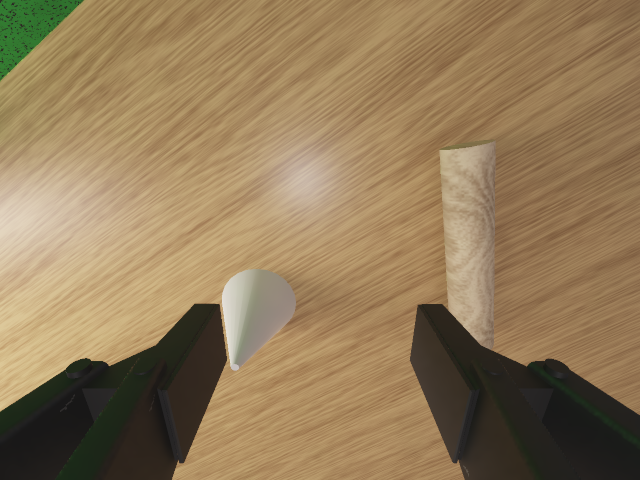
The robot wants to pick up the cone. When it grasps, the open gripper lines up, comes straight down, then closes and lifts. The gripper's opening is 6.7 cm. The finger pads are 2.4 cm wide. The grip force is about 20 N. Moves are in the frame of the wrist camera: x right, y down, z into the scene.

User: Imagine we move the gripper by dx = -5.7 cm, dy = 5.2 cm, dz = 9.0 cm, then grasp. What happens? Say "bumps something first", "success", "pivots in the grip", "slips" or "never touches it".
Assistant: success

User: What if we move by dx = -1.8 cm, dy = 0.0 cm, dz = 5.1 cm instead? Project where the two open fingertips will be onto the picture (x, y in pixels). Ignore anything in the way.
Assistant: (223, 301) and (347, 301)

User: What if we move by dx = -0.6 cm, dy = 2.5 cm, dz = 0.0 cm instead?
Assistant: (207, 404) and (396, 404)

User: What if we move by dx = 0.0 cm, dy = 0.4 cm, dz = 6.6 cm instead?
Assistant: (262, 302) and (375, 302)

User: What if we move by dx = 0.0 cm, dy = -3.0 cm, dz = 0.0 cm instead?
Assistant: (223, 247) and (413, 247)

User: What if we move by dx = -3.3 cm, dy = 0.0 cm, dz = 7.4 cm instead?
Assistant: (211, 292) and (319, 292)

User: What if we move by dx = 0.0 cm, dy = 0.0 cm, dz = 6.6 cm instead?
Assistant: (262, 295) and (375, 295)

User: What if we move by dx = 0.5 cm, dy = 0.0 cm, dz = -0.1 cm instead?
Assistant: (235, 334) and (427, 334)

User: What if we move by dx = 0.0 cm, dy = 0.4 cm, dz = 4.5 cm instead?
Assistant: (254, 311) and (383, 311)
